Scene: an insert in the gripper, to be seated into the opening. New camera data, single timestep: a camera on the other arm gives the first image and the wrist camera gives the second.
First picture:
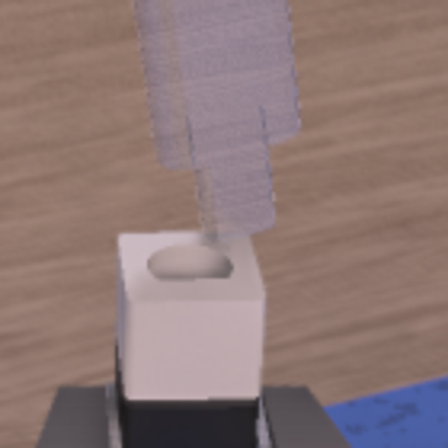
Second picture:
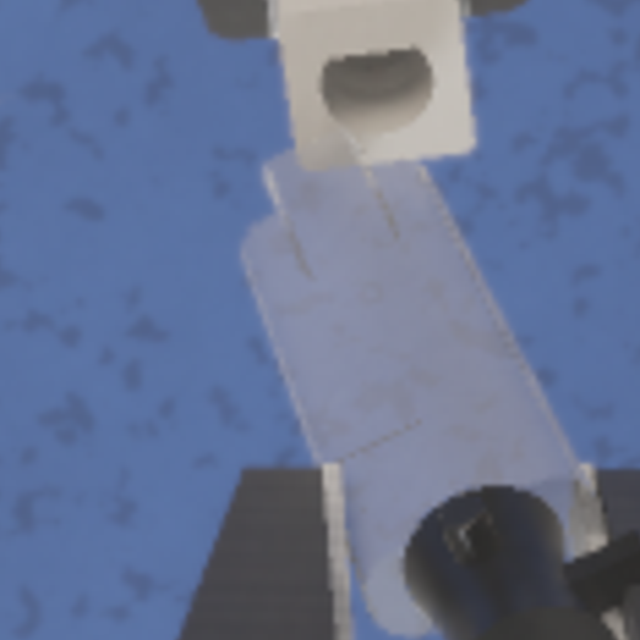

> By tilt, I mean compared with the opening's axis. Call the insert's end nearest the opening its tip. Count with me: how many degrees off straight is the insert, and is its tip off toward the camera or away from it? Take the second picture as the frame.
4 degrees, away from the camera.
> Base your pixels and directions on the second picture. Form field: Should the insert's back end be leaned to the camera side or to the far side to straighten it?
The back end should be leaned 4° to the far side.
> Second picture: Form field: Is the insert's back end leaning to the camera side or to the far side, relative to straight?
The back end leans 4° to the camera side.
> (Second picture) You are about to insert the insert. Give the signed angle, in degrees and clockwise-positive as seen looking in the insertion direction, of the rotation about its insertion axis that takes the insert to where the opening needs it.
+16°
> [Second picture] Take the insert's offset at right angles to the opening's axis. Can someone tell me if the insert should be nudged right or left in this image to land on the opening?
It should be nudged right.
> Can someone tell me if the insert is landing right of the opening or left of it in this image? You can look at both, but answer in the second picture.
It's landing left of it.
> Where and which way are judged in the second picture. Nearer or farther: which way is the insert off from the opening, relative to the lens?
Farther
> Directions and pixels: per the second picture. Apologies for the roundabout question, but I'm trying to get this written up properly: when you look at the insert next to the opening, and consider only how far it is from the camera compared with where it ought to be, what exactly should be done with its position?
Move it closer to the camera
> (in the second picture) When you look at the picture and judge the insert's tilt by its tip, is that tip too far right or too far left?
The tip is too far left.
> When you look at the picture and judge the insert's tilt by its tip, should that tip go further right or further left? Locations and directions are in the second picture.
The tip should go further right.
